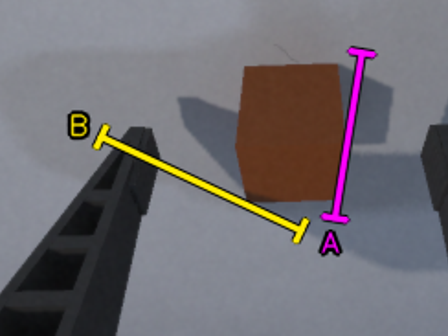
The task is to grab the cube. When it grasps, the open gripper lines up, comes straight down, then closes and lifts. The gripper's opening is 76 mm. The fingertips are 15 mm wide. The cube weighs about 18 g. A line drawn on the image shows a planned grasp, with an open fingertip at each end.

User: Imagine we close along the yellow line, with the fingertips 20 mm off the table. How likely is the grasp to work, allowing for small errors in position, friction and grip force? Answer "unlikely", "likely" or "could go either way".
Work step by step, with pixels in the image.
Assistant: Open fingertips: (101, 136) and (301, 230)
Way in: clear.
Between the pads: nothing. They close 4 mm to the side of it.
Answer: unlikely
